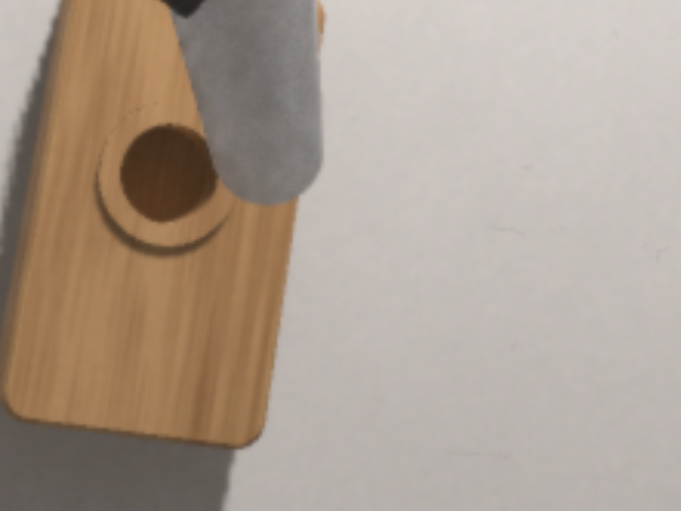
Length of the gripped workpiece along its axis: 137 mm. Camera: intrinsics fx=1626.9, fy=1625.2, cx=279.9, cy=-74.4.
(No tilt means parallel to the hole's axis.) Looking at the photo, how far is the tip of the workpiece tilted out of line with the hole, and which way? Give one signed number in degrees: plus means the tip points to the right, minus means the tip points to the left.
15.8°

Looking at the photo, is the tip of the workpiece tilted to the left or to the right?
To the right.

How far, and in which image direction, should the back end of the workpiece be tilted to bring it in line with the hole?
15.8° to the right

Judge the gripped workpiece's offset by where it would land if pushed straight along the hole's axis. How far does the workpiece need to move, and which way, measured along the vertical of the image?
2.1 mm toward the bottom

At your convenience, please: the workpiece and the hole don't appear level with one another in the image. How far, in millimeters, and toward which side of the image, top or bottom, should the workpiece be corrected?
Toward the bottom, 2.1 mm

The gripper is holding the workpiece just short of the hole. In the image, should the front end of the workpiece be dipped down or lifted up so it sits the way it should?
up
